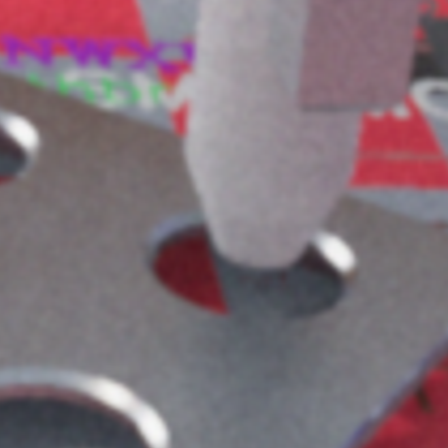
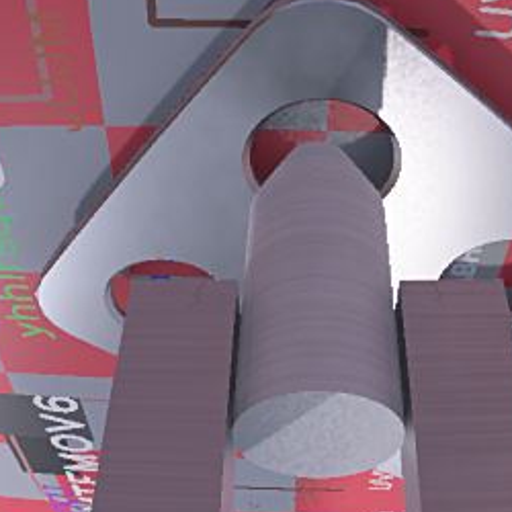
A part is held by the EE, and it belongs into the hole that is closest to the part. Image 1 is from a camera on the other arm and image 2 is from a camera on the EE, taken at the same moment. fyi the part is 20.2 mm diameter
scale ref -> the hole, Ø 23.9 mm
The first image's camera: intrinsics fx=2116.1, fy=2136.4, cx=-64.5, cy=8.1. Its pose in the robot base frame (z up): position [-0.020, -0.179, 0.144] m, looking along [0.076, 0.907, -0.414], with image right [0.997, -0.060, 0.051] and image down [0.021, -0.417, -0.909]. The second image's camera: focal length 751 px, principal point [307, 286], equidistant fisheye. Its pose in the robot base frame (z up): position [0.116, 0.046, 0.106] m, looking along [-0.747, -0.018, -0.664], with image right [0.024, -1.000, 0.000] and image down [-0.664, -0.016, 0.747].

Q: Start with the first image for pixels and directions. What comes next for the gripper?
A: It's lined up and straight, so slide it straight in.
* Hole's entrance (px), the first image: [249, 261]
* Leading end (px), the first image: [257, 246]
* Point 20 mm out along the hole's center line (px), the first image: [267, 115]
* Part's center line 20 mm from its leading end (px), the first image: [276, 99]
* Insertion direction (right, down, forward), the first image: [-0.05, 0.91, 0.41]
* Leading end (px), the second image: [317, 165]
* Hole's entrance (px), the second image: [322, 164]
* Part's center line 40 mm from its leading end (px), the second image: [318, 371]
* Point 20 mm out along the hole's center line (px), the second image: [324, 252]
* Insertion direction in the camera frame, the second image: [0.00, -0.75, 0.66]
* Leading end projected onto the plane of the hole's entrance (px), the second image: [317, 159]
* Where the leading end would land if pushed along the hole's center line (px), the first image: [256, 258]
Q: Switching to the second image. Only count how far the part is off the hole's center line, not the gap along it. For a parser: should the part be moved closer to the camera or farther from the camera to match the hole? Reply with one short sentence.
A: It should be moved farther from the camera.
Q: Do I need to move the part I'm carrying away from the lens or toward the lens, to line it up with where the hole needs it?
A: I need to move it away from the lens.
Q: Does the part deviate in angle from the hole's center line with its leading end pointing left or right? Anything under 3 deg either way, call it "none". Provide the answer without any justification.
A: none
